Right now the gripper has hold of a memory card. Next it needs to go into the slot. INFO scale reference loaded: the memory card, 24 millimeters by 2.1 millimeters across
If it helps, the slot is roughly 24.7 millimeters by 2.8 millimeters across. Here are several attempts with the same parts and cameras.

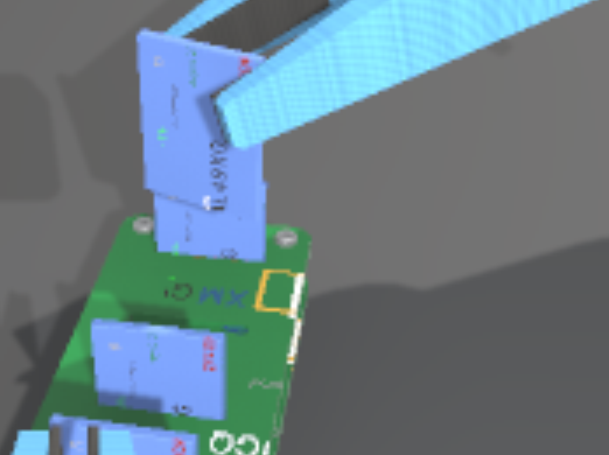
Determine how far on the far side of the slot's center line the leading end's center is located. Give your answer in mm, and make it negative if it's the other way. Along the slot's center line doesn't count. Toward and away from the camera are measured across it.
0

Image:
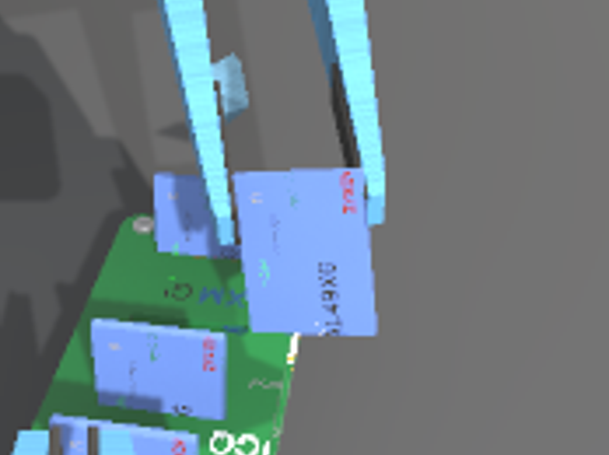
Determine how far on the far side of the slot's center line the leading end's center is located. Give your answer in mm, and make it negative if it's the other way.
-10

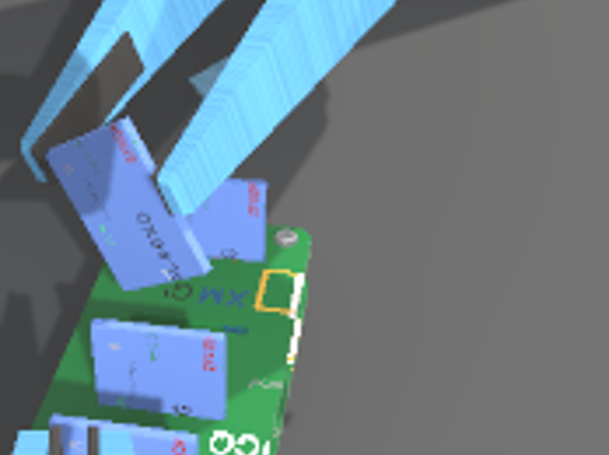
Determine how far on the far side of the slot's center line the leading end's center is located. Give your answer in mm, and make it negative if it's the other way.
-5

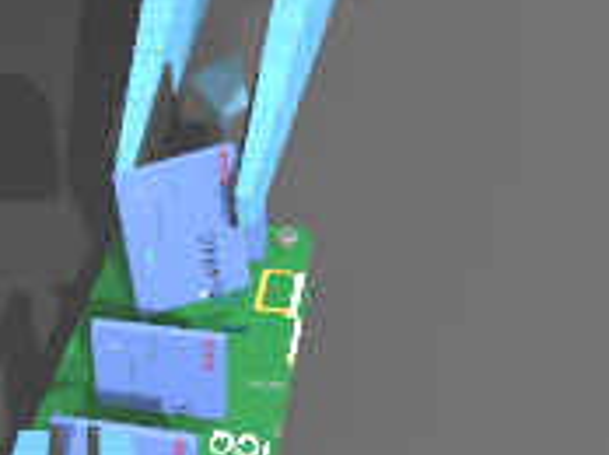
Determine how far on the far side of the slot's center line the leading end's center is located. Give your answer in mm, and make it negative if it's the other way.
3

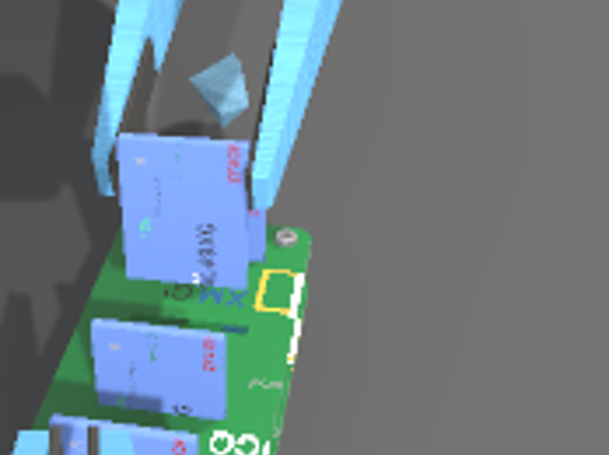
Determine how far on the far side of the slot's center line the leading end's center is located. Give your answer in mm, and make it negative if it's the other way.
0

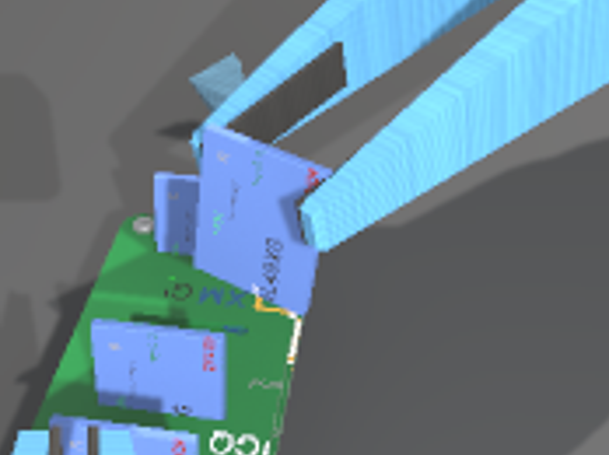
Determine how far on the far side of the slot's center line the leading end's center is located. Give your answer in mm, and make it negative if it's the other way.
-7

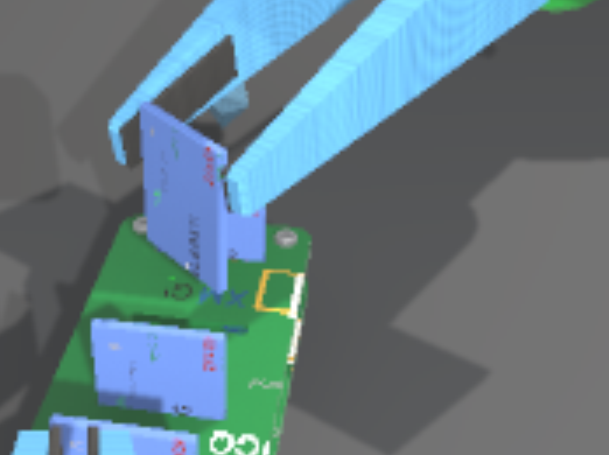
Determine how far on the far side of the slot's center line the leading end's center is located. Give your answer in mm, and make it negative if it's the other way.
6
